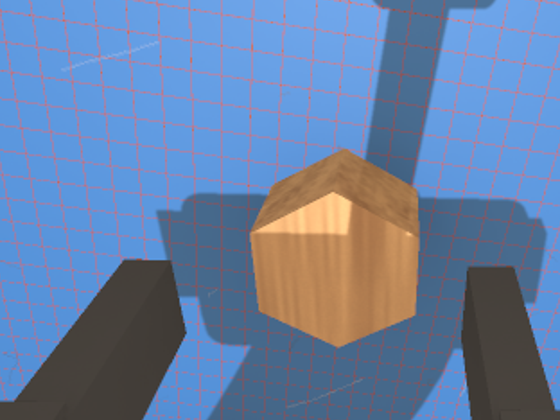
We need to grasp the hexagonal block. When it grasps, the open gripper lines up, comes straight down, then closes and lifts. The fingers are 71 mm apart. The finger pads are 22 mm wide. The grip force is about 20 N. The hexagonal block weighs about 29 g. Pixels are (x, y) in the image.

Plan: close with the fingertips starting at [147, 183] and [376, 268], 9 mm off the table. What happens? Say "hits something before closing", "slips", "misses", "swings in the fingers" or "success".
hits something before closing
